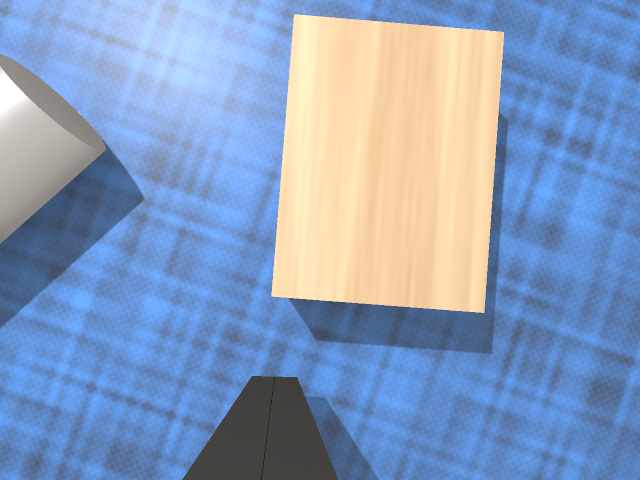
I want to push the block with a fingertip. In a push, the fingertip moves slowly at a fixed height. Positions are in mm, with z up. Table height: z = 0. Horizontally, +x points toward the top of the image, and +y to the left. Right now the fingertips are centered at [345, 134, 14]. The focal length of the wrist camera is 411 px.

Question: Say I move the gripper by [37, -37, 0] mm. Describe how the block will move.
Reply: It slides, and turns counterclockwise by about 15° (seen from above).

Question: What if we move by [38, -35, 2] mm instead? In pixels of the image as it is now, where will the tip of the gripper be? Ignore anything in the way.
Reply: [400, 254]

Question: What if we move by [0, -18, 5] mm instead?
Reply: [338, 394]
